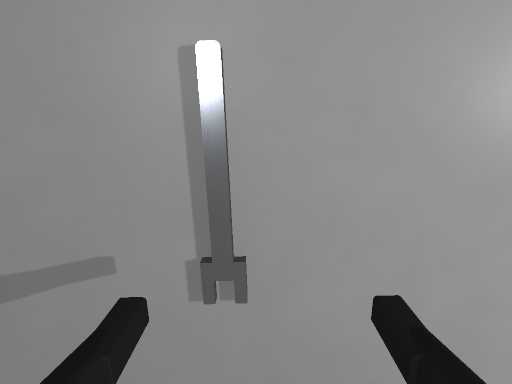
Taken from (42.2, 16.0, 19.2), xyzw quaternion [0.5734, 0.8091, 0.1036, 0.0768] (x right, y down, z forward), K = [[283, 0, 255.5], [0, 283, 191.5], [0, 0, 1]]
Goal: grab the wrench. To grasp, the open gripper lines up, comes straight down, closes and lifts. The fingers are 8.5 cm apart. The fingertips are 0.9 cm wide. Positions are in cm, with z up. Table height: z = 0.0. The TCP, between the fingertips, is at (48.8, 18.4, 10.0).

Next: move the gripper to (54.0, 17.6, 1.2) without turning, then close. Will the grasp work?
No.

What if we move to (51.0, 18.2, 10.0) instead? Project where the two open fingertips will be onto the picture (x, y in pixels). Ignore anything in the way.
(130, 351) and (343, 349)
